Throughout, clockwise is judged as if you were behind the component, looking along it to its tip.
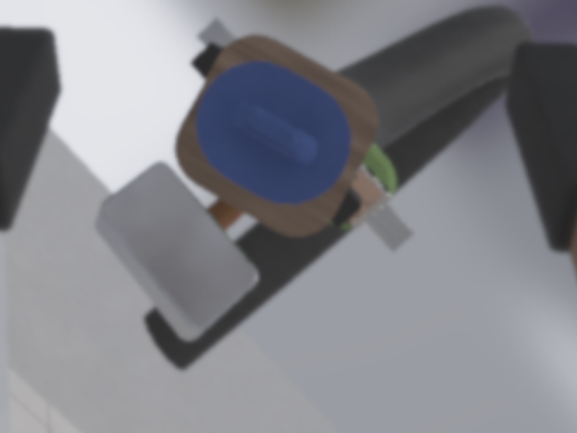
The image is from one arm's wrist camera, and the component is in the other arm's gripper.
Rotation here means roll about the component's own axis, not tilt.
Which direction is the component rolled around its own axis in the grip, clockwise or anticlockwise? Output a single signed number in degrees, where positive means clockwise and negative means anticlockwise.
19
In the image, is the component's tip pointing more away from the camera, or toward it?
Toward
